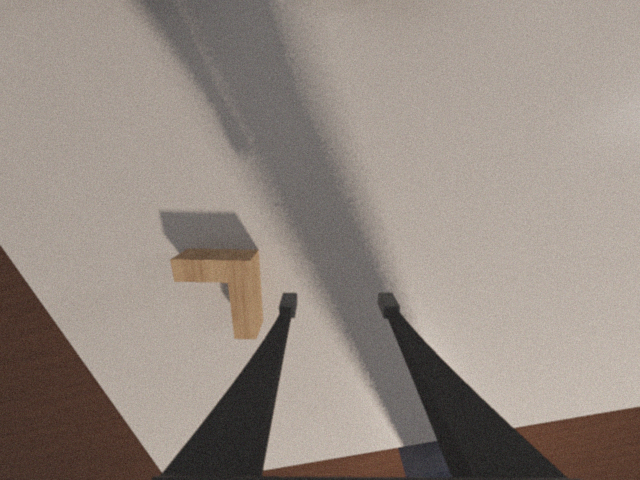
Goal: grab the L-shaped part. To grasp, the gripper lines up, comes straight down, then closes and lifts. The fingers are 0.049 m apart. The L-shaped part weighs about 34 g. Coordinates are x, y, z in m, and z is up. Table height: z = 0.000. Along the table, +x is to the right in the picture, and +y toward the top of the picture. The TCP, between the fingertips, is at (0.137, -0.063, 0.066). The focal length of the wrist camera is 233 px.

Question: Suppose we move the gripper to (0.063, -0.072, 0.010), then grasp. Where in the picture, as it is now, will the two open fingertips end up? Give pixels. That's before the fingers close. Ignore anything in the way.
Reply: (218, 272) and (275, 272)

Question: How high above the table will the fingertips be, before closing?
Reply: 0.010 m

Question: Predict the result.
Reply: A finger hits the L-shaped part on the way in.

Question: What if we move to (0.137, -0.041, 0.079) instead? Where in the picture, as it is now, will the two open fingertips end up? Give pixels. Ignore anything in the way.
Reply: (294, 274) and (386, 274)

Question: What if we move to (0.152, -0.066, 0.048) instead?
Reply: (322, 288) and (393, 288)

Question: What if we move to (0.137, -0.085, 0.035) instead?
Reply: (302, 302) and (366, 302)
